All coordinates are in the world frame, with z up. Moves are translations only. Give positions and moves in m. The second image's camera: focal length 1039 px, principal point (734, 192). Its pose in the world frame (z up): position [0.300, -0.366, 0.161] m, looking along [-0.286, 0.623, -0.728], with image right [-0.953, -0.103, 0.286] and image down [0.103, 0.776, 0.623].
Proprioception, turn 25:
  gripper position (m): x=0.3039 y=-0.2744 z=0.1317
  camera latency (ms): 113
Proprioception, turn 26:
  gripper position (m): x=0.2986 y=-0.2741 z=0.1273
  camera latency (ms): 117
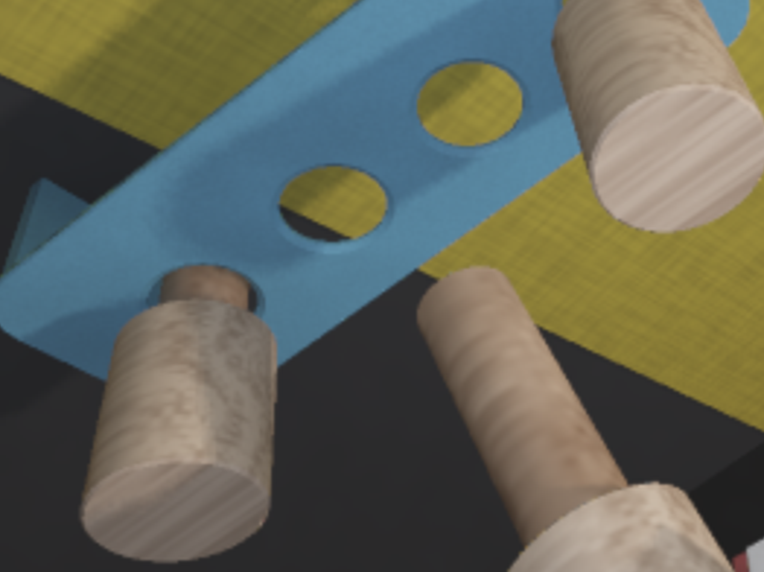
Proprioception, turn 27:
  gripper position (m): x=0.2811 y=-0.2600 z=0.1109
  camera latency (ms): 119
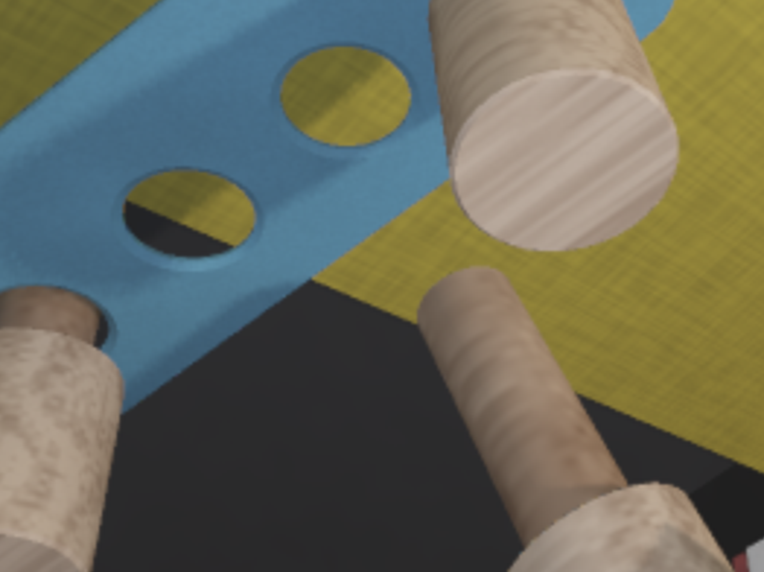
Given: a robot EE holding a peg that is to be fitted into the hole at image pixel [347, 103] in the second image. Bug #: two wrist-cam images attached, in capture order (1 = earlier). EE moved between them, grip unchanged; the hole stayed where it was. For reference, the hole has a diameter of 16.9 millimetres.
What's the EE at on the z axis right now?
0.1109 m
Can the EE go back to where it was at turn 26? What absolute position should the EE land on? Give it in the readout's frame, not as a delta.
x=0.2986 y=-0.2741 z=0.1273
